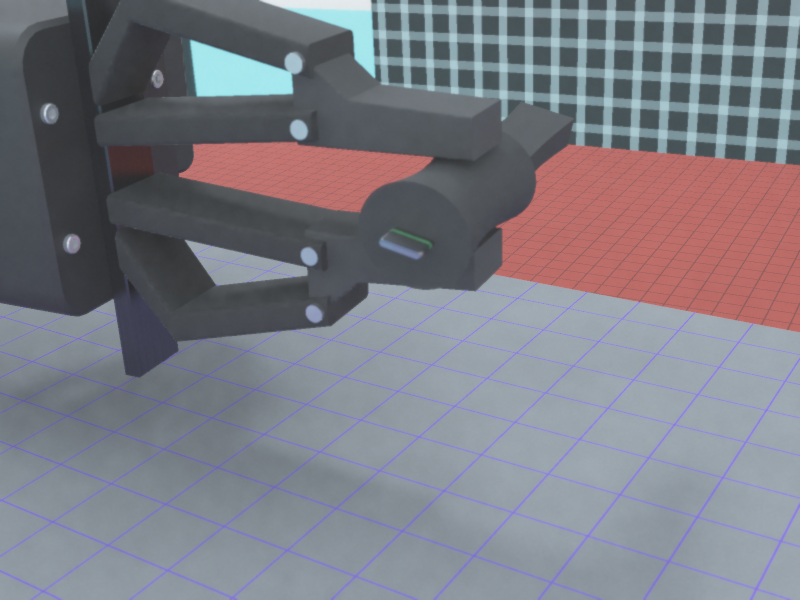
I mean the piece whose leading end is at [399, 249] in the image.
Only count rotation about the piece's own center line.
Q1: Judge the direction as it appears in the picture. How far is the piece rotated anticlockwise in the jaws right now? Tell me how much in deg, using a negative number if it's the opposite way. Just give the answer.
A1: -14
